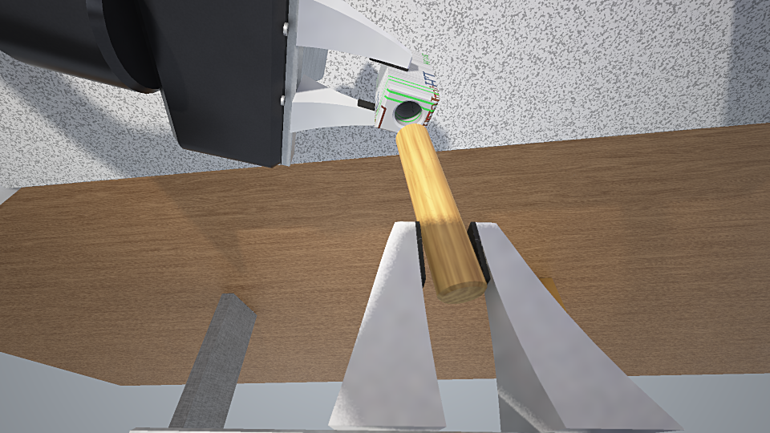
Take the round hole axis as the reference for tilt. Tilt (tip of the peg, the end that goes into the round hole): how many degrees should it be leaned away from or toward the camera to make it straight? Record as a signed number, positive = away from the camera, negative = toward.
4.0°

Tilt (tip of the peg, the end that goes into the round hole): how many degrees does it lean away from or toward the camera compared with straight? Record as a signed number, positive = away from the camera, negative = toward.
-4.0°

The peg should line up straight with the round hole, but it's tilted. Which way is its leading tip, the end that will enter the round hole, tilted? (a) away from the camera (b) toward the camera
b

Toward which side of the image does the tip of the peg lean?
Left

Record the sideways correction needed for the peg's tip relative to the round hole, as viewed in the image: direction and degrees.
Right, 7.7°

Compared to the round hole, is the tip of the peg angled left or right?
Left.

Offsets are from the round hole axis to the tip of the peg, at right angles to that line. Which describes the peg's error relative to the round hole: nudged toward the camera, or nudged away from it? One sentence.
It's nudged toward the camera.

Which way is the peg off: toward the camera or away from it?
Toward the camera, 6.6 mm.

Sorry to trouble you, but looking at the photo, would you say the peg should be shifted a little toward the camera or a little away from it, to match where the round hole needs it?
away
